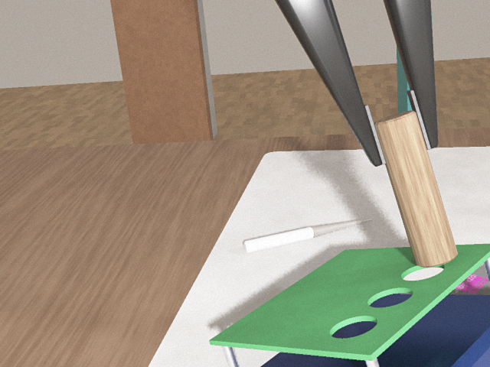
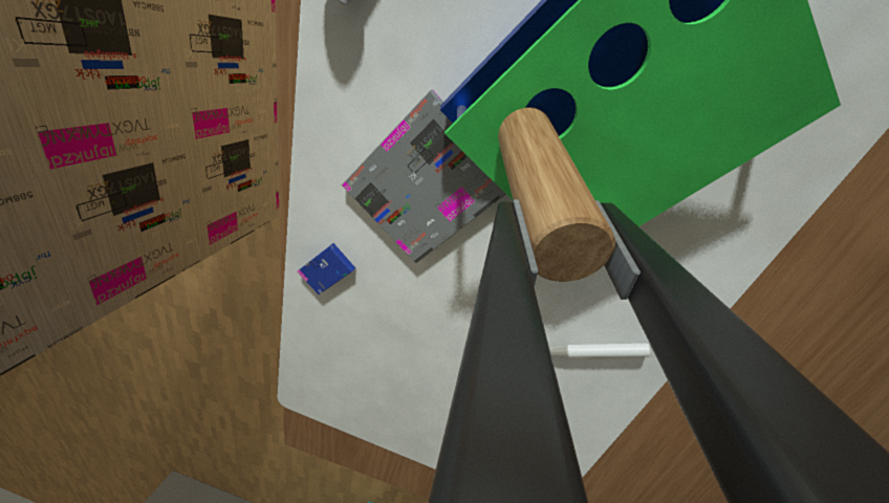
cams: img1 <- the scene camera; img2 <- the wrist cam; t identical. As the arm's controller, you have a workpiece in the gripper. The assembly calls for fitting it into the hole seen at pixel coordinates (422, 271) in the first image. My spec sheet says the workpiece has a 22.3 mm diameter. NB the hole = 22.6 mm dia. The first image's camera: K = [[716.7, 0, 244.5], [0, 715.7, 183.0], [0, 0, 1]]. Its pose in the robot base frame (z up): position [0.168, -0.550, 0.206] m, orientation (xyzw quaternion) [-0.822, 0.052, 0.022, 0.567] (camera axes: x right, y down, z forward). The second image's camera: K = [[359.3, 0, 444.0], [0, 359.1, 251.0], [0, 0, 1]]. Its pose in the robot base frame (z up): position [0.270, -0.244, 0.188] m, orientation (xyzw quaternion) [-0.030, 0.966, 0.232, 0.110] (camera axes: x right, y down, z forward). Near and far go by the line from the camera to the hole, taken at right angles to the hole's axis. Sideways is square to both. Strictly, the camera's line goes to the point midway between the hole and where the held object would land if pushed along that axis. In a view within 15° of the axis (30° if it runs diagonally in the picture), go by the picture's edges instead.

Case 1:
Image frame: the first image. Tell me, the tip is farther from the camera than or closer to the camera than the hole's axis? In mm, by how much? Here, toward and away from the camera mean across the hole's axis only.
8.3 mm farther
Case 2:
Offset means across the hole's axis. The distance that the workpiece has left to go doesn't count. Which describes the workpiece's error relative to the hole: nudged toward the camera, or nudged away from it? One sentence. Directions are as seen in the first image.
It's nudged away from the camera.
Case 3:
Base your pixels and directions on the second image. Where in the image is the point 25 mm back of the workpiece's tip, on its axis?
(534, 160)
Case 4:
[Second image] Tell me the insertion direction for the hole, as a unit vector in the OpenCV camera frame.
[0.02, -0.63, 0.78]
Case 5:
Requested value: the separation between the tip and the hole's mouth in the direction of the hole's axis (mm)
1.4
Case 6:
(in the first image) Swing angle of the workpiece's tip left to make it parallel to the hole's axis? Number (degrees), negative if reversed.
1
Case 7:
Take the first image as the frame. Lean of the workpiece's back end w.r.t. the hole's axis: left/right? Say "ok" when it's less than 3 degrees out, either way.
ok
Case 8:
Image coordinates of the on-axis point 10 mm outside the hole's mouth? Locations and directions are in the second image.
(554, 125)
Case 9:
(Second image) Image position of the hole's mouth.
(549, 116)
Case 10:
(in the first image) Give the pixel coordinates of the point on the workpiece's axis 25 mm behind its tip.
(423, 215)
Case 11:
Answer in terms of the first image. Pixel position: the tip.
(437, 259)
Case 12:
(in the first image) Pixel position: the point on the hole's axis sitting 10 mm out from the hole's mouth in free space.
(417, 253)
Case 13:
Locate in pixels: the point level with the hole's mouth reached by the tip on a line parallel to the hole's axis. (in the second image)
(523, 132)
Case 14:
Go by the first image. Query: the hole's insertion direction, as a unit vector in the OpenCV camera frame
[0.30, 0.94, 0.15]
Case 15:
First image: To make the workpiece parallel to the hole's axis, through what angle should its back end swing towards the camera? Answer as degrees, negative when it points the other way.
1
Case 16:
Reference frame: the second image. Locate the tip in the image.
(524, 133)
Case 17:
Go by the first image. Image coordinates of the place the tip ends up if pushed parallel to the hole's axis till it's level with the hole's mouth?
(437, 262)
